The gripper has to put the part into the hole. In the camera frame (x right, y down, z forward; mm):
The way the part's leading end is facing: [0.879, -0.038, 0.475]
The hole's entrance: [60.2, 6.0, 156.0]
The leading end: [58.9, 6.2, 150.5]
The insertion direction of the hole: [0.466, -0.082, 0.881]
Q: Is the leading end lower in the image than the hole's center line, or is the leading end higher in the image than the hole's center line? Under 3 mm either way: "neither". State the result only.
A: neither
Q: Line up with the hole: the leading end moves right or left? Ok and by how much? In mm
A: left, 1.5 mm
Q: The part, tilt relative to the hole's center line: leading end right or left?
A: right
